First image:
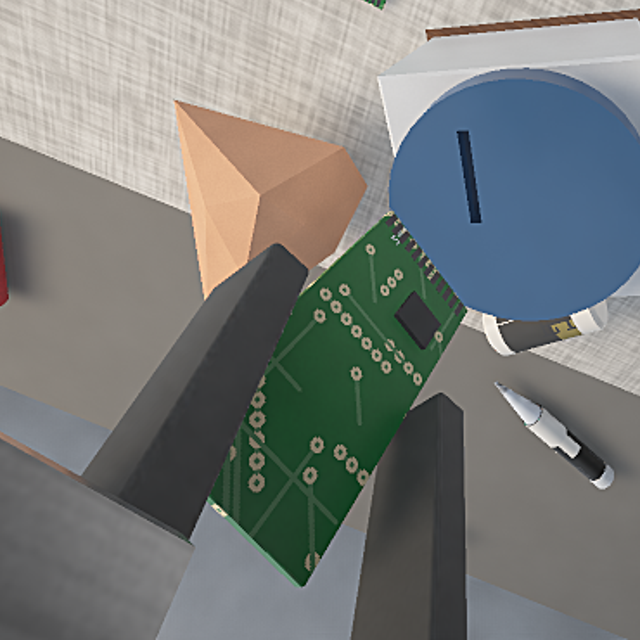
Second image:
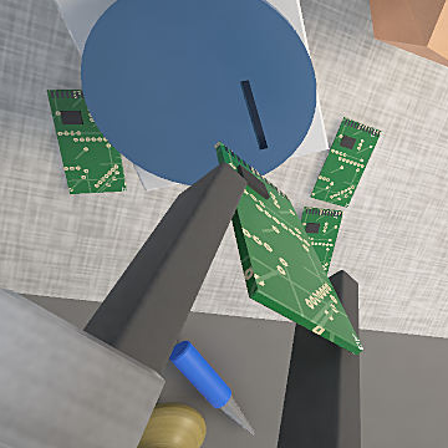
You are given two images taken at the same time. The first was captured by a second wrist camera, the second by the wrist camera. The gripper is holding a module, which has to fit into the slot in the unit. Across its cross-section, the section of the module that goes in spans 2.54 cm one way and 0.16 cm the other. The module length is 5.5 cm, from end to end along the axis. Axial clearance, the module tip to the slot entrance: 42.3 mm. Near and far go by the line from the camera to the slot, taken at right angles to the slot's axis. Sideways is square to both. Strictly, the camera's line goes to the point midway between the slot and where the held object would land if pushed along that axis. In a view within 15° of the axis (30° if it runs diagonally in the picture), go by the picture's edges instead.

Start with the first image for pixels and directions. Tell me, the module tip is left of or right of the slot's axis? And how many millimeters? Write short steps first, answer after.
Tip at (428, 262), slot at (469, 179)
Gap along the axis ≈ 42.3 mm
Pushed straight in, it lands at (469, 177)
Its miss has a component of 0.9 px left
Scale that way ≈ 3.77 px/mm
Offset = 0.9 / 3.77 = 0.2 mm
Answer: 0.2 mm left

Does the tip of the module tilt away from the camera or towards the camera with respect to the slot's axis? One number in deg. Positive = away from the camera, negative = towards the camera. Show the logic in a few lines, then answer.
If it were straight, the module would be seen about 36° from end-on
It's seen about 41° from end-on
Its back end leans 41 - 36 = 5° away from the camera, so its tip points towards the camera
Answer: -5

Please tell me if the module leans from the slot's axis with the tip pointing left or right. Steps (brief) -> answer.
Tip at (428, 262)
50 mm back along its center line: (256, 480)
If it were straight, that would be at (319, 492)
The difference has a component of 63.5 px left
At about 8.54 px/mm, that's 63.5 / 8.54 = 7.4 mm
Its back end leans asin(7.4 / 50) = 9° that way, so its tip points right
Answer: right

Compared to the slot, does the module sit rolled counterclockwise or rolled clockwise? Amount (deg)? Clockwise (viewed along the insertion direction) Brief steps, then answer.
Across its tip, its midline runs from (389, 211) to (465, 311)
Matched to the slot, that would run from (417, 204) to (439, 314)
So it's rolled about 29° counterclockwise
Answer: 29° counterclockwise
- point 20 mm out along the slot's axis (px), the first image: (453, 213)
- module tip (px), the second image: (254, 172)
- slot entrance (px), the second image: (254, 116)
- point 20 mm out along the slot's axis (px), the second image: (254, 138)
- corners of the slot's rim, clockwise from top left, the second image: (239, 81), (248, 80), (268, 148), (259, 150)
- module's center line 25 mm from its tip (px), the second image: (273, 222)
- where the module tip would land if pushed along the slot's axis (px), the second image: (254, 117)
